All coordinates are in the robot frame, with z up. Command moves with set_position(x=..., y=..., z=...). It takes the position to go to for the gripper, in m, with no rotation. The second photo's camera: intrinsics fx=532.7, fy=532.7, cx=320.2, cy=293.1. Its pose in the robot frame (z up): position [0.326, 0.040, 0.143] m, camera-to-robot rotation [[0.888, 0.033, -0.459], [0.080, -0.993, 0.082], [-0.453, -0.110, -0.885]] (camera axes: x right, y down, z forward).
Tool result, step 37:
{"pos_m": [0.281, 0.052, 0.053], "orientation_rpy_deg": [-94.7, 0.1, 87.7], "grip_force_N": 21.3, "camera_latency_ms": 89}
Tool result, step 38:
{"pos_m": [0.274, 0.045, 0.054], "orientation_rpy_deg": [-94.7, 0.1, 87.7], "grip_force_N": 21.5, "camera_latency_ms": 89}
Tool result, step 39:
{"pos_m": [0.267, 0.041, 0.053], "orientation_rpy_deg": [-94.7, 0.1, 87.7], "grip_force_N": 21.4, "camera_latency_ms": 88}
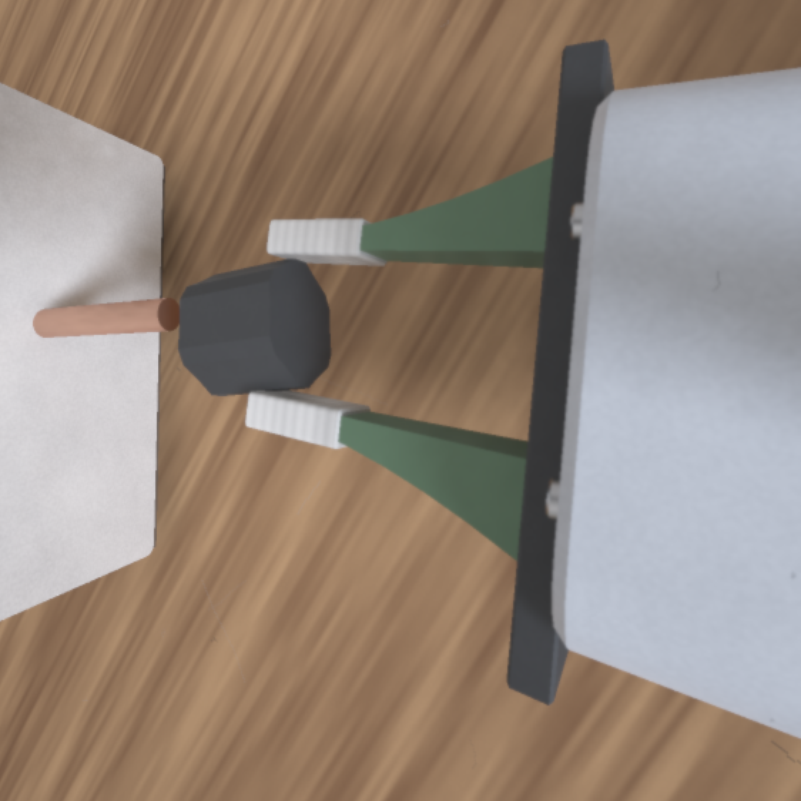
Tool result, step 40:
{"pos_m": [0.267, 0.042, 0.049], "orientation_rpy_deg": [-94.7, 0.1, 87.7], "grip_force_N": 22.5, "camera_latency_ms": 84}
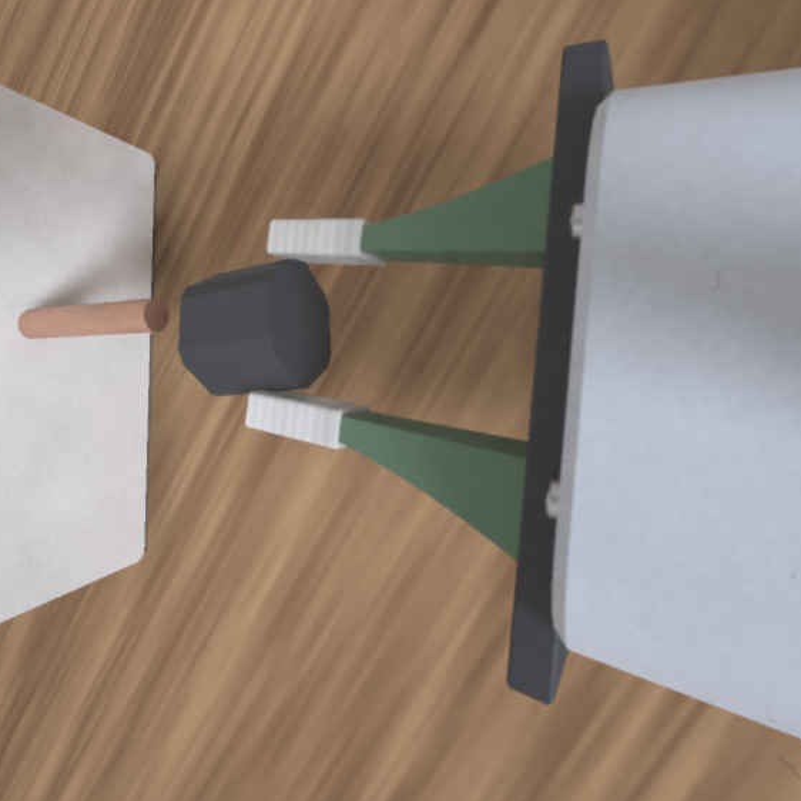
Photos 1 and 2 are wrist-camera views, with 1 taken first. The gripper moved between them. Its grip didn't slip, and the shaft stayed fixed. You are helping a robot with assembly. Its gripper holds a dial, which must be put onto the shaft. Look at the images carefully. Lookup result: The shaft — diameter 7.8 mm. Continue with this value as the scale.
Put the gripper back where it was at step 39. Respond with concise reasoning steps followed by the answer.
Now at [0.267, 0.042, 0.049]
Move by [0.000, -0.001, 0.004]
x: 0.267 + 0.000 = 0.267
y: 0.042 - 0.001 = 0.041
z: 0.049 + 0.004 = 0.053
=> set_position(x=0.267, y=0.041, z=0.053)
